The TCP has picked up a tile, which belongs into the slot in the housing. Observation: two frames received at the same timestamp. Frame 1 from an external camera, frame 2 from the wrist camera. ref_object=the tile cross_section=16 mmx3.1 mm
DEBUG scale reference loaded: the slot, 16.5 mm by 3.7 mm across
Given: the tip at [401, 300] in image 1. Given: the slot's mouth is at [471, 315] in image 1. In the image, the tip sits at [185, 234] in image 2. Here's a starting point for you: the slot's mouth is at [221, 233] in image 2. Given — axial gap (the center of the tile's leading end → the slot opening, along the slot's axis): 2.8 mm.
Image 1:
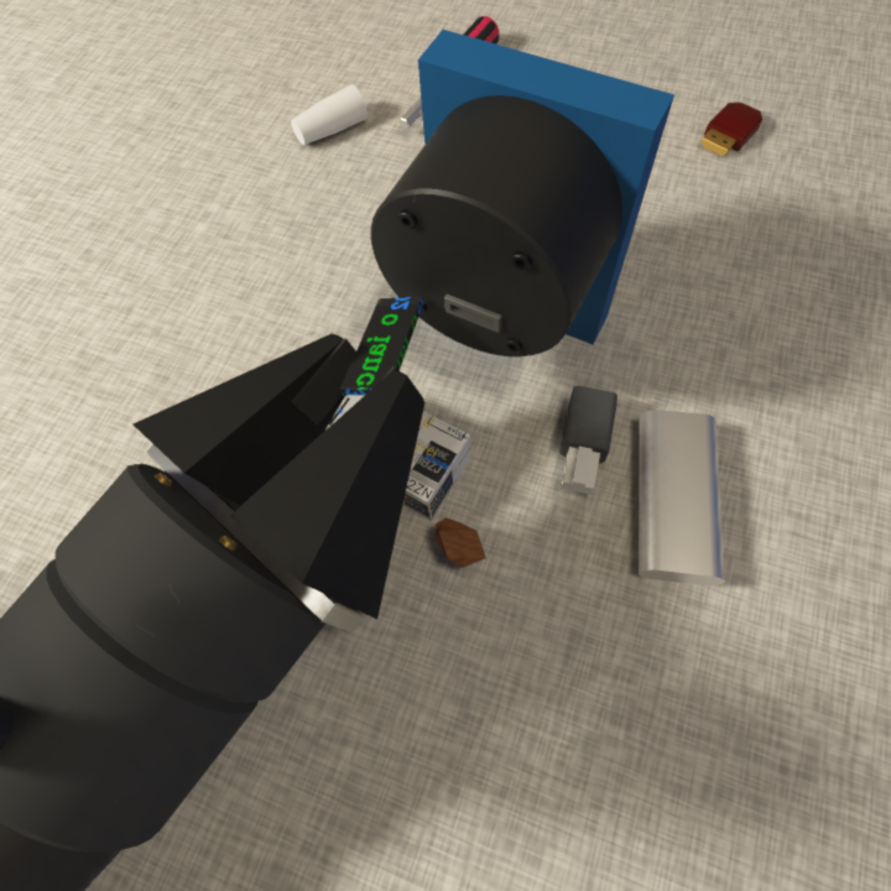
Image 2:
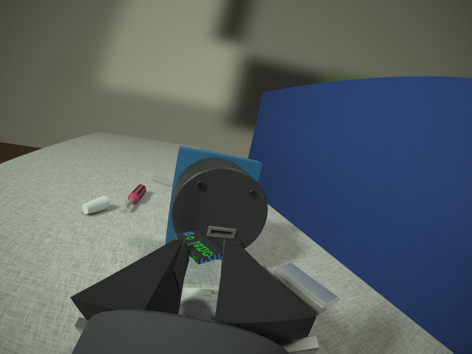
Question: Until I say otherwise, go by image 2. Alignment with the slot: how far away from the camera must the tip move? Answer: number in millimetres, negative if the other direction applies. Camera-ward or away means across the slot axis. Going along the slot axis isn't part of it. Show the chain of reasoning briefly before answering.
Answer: Image 2: tip at [185, 234], slot at [221, 233]
Image 1: tip at [401, 300], slot at [471, 315]
Let g be the gap along the axis, d the offset away from image 2's camera, and s the offset to the right in image 2
s ≈ -26.0 mm
In image 2 it looks -6.6 mm out along the axis: 0.5 g + 0.86 d + 0.14 s = -6.6
In image 1 it looks 8.6 mm out along the axis: 0.85 g + 0.43 d - 0.32 s = 8.6
Solving: g = 2.9 mm, d = -5.1 mm
So: +5.1
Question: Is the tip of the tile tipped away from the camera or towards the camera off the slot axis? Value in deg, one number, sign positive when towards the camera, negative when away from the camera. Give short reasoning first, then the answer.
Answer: Tip at [185, 234]
30 mm back along its center line: [201, 248]
If it were straight, that would be at [186, 258]
The difference has a component of 5.6 px towards the camera
At about 1.39 px/mm, that's 5.6 / 1.39 = 4.0 mm
Its rear end leans asin(4.0 / 30) = 8° that way, so its tip points away from the camera
So: -8
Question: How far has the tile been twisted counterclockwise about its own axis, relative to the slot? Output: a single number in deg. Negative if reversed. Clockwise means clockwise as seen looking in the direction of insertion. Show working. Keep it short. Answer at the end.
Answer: Across its tip, its midline runs from [175, 237] to [196, 232]
Matched to the slot, that would run from [175, 234] to [196, 234]
So it's rolled about 15° counterclockwise
So: +15
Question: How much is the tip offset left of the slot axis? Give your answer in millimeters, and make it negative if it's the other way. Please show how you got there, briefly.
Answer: Tip at [185, 234], slot at [221, 233]
Gap along the axis ≈ 2.8 mm
Pushed straight in, it lands at [185, 232]
Its miss has a component of 35.5 px left
Scale that way ≈ 1.37 px/mm
Offset = 35.5 / 1.37 = 25.9 mm
So: +25.9
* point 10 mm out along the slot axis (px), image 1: [458, 337]
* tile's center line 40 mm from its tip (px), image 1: [369, 380]
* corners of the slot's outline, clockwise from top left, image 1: [449, 303], [493, 321], [493, 327], [450, 310]
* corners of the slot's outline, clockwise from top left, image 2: [211, 229], [233, 232], [232, 236], [210, 234]
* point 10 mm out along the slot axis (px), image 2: [224, 239]
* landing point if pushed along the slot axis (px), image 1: [405, 294]
